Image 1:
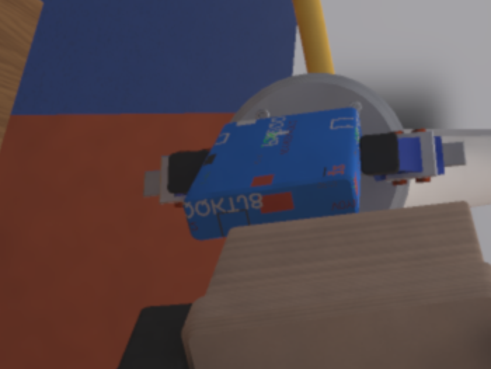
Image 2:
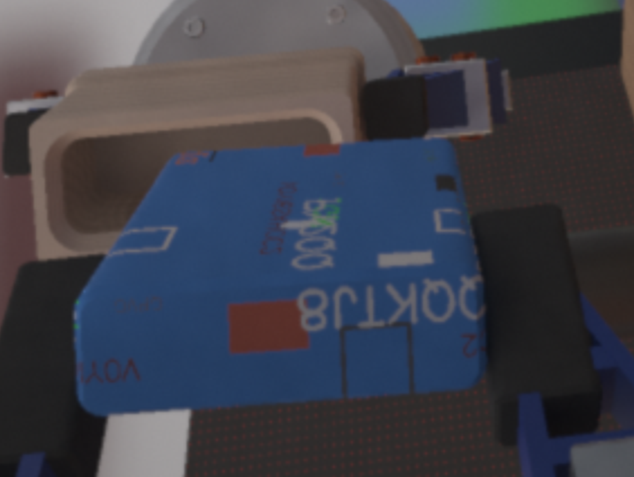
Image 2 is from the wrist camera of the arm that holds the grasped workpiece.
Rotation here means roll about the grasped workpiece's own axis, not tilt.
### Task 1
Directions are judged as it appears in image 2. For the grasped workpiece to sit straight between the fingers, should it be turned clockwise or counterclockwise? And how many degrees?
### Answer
Counterclockwise, 3 deg

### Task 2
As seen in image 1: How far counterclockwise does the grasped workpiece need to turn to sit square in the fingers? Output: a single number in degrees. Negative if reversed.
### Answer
-3
